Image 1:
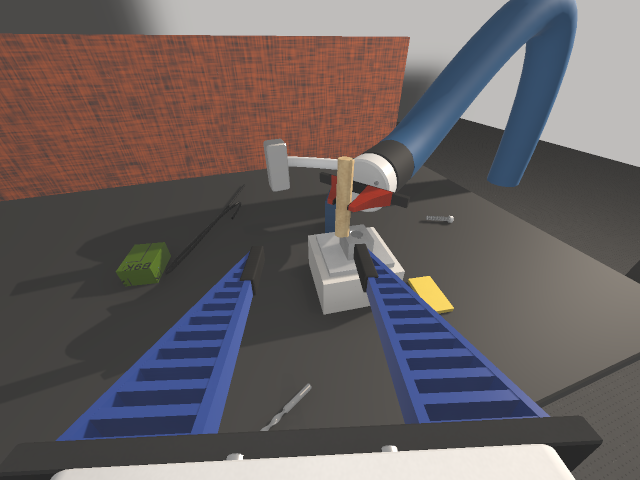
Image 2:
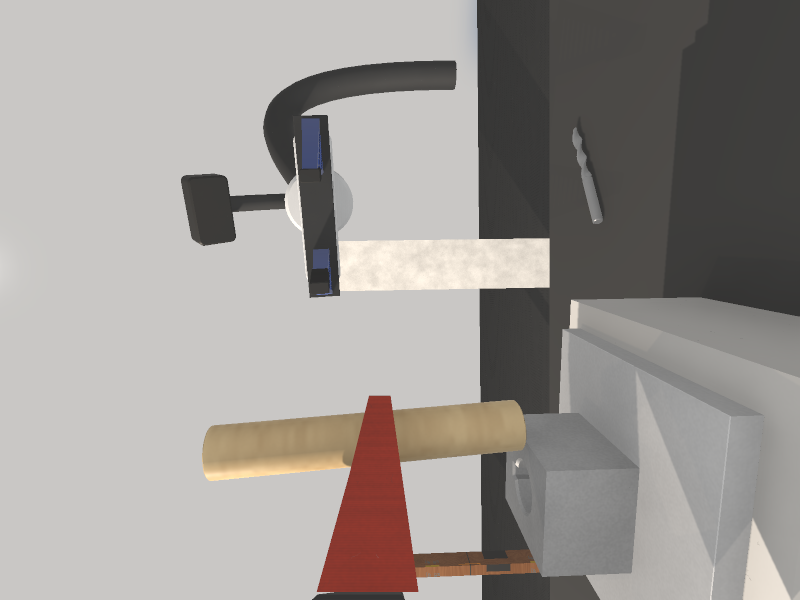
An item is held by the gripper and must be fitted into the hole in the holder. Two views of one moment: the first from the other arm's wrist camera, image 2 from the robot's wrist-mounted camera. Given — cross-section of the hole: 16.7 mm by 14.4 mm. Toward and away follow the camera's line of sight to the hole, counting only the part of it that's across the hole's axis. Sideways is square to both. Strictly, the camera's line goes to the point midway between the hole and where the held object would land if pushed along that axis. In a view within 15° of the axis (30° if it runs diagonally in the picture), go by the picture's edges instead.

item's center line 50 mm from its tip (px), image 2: (343, 440)
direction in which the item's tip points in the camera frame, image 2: [0.99, -0.06, 0.11]
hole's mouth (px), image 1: (356, 233)
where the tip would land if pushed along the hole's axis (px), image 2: (524, 424)
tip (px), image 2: (517, 424)
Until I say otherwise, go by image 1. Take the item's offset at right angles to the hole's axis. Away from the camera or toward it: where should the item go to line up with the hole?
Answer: Away from it
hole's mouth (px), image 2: (522, 486)
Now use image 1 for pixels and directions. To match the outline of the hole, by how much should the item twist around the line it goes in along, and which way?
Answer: Clockwise, 42°.
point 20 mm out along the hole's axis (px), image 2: (455, 488)
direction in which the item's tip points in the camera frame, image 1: [-0.01, 0.85, 0.52]
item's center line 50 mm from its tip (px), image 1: (343, 193)
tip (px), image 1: (340, 234)
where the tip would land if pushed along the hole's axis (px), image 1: (340, 236)
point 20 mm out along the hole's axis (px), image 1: (358, 218)
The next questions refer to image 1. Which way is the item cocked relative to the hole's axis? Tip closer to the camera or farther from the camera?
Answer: closer
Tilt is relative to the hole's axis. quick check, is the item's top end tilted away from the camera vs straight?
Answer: yes
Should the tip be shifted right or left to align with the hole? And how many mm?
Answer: right, 17.9 mm
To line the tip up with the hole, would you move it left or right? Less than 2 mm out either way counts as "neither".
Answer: right
